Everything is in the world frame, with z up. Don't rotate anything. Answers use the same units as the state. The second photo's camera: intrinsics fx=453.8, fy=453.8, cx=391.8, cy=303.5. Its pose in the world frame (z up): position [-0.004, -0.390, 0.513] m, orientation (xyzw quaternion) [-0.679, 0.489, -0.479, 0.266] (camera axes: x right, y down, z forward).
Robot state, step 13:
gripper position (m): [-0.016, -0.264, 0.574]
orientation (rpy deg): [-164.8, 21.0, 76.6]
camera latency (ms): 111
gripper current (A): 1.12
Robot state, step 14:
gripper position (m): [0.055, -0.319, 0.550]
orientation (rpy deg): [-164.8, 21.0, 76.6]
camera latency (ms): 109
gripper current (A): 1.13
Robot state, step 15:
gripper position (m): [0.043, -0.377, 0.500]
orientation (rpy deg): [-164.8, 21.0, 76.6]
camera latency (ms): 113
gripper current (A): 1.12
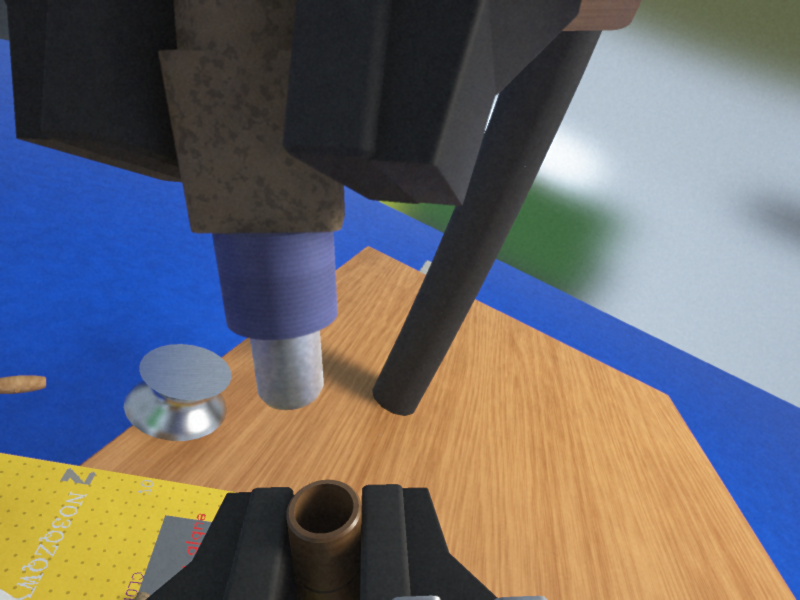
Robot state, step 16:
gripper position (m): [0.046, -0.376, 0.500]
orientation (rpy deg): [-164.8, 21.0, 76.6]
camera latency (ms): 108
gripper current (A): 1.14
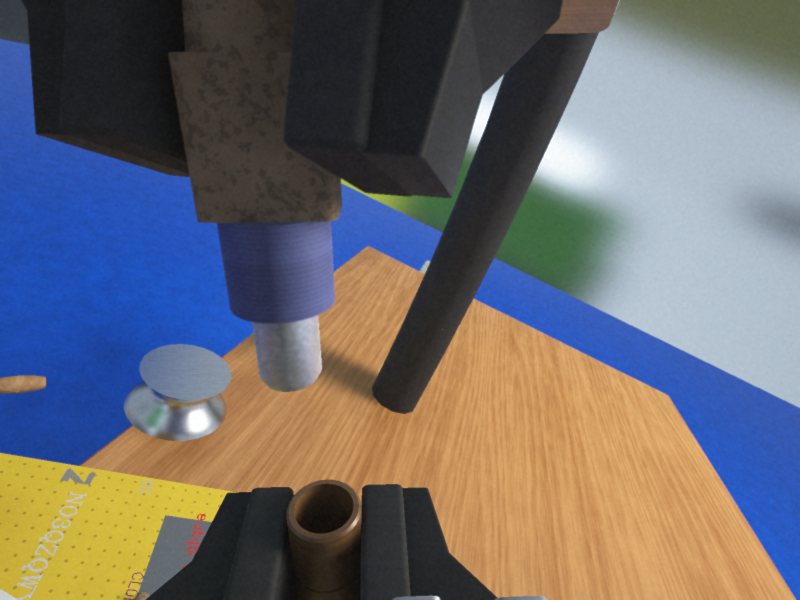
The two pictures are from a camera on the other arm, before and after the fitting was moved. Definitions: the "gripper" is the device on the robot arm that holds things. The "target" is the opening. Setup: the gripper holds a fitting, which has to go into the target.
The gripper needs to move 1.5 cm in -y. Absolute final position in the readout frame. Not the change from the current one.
[0.046, -0.391, 0.500]
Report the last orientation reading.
[-164.8, 21.0, 76.6]
